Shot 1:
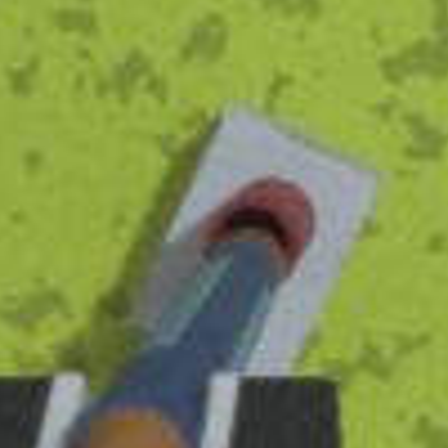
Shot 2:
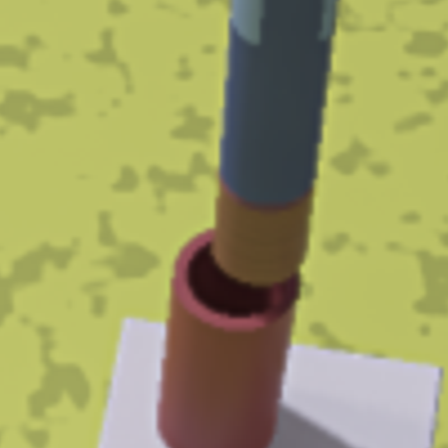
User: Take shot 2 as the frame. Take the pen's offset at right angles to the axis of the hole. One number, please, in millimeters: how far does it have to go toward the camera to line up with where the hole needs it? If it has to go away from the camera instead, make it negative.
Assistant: +0.9 mm
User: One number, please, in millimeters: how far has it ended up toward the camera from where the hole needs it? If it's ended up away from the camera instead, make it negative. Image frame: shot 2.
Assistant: -0.9 mm
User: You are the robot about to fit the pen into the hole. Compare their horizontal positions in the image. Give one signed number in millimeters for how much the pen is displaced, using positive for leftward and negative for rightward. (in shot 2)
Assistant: -1.8 mm
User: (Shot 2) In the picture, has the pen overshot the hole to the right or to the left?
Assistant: It has overshot to the right.
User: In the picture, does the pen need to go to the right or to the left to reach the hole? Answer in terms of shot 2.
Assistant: It needs to go to the left.
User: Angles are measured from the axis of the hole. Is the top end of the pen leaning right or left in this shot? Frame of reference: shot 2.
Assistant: Left.
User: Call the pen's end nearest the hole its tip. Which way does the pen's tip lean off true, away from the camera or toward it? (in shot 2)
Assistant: Toward
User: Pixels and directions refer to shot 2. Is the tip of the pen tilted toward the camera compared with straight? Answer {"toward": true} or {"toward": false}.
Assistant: {"toward": true}
